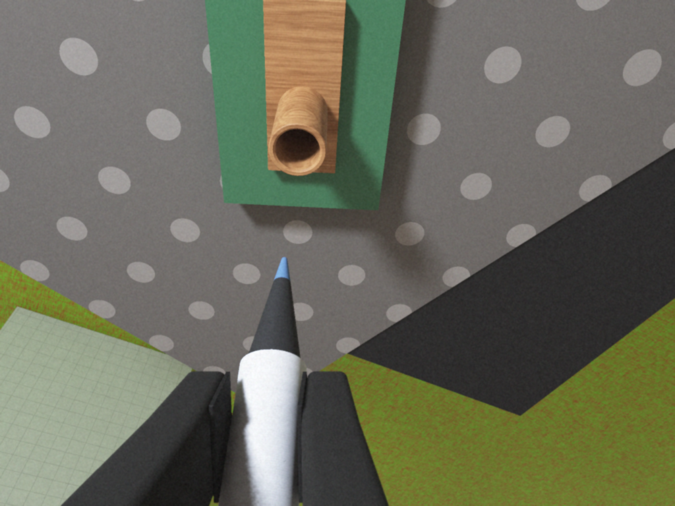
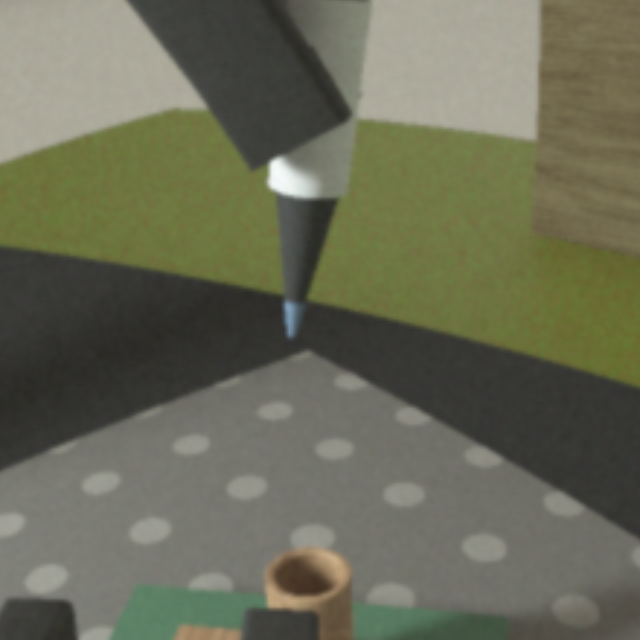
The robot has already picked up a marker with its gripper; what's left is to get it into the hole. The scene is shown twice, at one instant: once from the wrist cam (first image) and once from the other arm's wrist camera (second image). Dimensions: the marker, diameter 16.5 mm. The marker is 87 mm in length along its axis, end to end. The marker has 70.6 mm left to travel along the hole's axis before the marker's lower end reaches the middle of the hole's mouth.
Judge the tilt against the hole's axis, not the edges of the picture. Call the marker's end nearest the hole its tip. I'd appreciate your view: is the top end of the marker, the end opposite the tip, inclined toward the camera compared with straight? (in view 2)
Yes

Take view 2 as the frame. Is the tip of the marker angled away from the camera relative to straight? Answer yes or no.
yes
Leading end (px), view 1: (284, 259)
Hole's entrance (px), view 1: (297, 150)
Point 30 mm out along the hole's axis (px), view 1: (292, 188)
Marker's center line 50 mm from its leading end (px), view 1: (267, 420)
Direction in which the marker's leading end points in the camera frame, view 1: [0.01, -0.73, 0.68]
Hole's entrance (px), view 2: (308, 572)
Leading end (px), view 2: (291, 335)
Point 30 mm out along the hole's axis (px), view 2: (302, 481)
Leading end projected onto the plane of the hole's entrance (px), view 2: (308, 571)
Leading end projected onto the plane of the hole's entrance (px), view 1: (298, 150)
